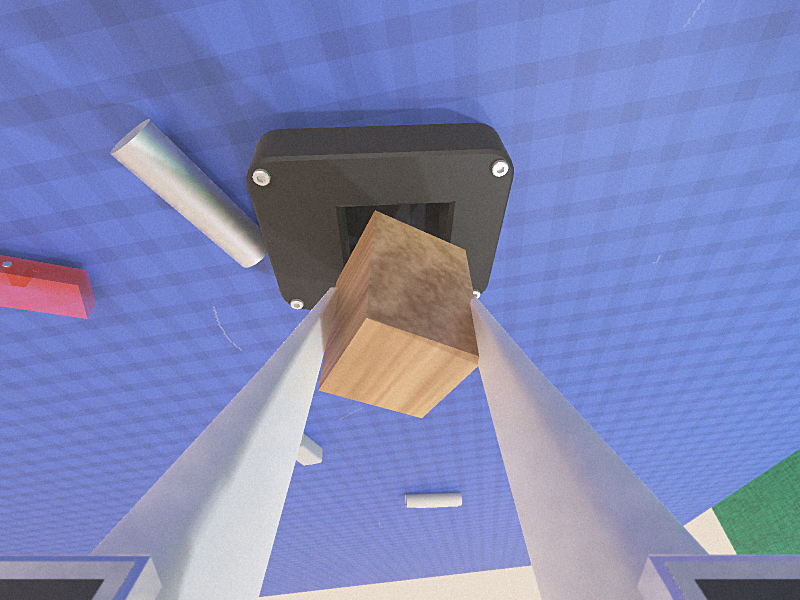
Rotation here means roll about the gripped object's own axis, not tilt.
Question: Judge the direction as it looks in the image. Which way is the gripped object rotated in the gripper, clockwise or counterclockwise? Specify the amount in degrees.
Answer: 27° clockwise
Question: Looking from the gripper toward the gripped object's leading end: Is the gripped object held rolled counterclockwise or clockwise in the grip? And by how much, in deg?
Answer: 27° clockwise
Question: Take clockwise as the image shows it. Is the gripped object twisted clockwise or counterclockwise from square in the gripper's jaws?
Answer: clockwise
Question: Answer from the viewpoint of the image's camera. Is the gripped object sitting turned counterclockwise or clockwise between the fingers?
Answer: clockwise
